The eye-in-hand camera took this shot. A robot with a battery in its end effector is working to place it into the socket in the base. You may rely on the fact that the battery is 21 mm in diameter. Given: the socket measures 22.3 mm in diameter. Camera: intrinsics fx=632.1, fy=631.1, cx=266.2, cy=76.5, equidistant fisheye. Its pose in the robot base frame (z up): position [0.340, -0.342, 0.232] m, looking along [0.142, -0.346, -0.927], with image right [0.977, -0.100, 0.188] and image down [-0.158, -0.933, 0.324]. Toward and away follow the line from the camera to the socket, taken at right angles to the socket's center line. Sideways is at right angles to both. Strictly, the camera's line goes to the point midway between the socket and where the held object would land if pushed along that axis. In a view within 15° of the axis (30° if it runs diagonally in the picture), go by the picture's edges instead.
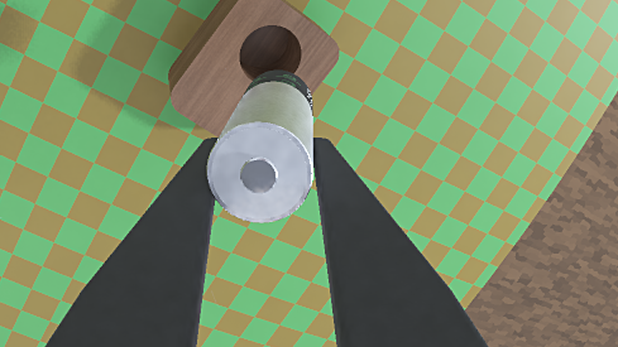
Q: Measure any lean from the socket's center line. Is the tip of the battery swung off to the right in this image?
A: Yes.

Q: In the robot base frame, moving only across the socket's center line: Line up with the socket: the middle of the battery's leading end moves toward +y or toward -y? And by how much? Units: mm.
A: 4.2 mm +y

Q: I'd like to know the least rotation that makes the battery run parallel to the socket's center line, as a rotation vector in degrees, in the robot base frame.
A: [12, 14, 0]

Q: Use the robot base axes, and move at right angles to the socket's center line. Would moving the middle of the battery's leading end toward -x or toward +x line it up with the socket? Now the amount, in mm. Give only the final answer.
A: 4.9 mm +x

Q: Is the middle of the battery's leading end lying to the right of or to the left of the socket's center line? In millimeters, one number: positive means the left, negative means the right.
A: +6.1

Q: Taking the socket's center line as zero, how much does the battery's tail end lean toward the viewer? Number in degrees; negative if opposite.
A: +16

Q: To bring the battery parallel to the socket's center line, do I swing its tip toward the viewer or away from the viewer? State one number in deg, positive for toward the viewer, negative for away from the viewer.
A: +16

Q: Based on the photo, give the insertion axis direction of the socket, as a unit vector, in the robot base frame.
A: [0.00, 0.00, -1.00]

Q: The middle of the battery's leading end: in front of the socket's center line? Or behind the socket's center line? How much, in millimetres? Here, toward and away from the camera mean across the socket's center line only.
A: 1.8 mm behind

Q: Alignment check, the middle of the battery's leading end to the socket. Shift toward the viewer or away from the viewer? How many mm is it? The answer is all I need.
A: 1.8 mm toward
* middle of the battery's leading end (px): [278, 103]
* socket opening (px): [270, 55]
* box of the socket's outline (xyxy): [239, 25, 301, 85]
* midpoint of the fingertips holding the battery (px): [266, 145]
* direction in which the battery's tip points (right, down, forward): [0.07, -0.16, 0.99]
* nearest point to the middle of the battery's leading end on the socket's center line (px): [292, 88]
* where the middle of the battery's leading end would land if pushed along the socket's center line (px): [258, 68]
